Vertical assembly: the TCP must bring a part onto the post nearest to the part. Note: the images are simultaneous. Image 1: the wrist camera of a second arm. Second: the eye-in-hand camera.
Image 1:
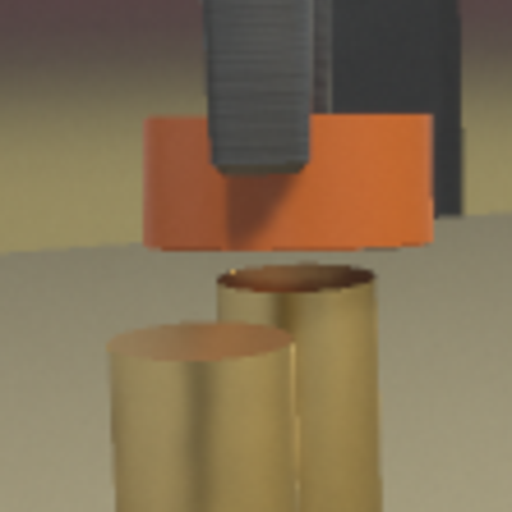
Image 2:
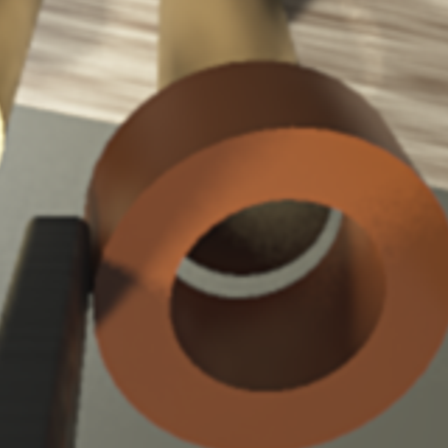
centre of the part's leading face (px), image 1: [288, 245]
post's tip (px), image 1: [296, 277]
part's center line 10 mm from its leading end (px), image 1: [287, 177]
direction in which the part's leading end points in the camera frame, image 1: [0.02, 1.00, -0.06]
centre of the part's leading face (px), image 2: [247, 211]
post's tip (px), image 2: [244, 198]
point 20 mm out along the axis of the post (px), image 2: [255, 286]
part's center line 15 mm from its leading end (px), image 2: [272, 278]
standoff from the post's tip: 5 mm
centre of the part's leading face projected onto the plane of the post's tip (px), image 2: [245, 192]
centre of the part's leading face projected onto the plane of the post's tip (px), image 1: [289, 277]
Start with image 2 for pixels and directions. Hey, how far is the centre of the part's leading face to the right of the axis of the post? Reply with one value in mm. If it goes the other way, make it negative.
0
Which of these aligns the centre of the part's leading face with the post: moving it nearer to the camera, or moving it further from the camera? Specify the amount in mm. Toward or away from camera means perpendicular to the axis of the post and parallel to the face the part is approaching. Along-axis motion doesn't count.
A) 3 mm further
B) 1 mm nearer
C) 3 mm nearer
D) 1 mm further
D
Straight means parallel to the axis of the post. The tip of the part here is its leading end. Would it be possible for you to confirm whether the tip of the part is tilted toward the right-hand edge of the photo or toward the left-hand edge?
It is tilted toward the left-hand edge.
